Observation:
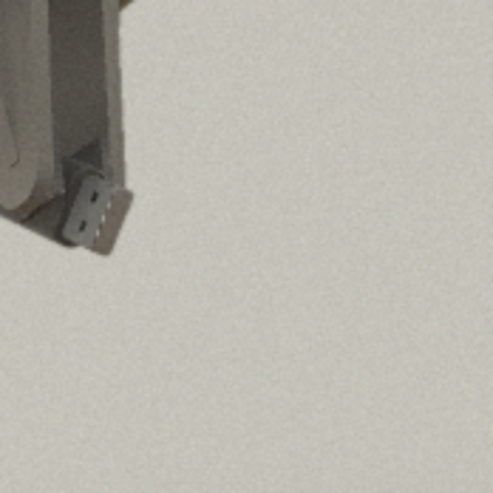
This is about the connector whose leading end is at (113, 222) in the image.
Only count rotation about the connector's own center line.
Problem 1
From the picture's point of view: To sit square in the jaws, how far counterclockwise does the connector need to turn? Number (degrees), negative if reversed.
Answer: +6
